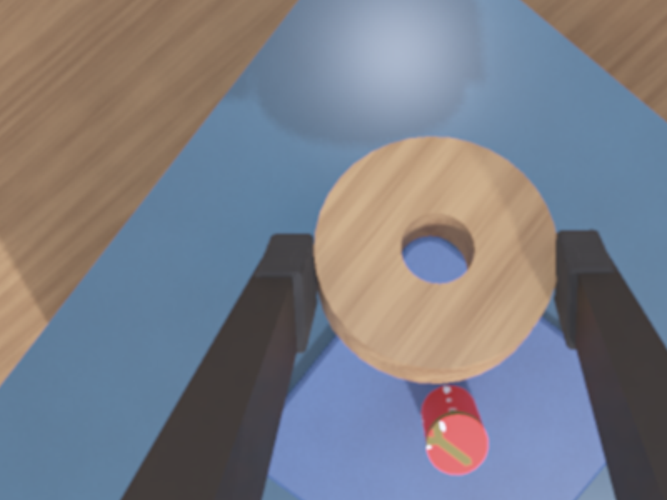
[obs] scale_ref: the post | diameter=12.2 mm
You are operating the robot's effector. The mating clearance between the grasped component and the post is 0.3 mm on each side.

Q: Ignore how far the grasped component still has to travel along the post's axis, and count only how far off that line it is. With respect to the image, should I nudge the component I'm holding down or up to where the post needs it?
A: down
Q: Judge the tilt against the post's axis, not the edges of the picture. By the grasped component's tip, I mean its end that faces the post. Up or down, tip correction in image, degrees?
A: Up 27.8°
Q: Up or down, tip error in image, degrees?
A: Down 27.8°
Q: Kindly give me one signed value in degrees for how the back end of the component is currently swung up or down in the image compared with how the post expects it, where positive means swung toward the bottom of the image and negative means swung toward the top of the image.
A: -27.8°
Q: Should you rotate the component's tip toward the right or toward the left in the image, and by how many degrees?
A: Toward the right, 2.4°
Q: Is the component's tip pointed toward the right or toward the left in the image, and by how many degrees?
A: Toward the left, 2.4°
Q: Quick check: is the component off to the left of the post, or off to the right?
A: It's off to the left.
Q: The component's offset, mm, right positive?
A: -5.8 mm
